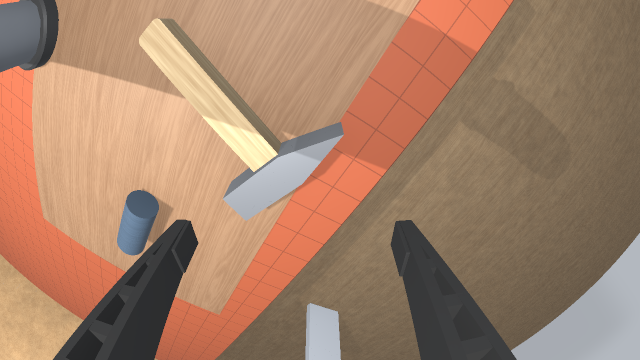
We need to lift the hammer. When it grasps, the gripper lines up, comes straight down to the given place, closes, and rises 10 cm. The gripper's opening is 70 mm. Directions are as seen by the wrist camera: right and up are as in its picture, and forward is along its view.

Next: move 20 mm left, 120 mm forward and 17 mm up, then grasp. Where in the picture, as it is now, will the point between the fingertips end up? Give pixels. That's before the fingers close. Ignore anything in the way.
(281, 181)

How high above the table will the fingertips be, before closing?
34 mm

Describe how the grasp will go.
The fingers miss it, and close on air.

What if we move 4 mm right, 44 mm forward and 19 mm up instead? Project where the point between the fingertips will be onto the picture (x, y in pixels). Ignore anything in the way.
(308, 178)

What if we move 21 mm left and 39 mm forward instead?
(257, 217)

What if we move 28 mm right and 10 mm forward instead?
(367, 228)

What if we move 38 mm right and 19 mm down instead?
(396, 283)
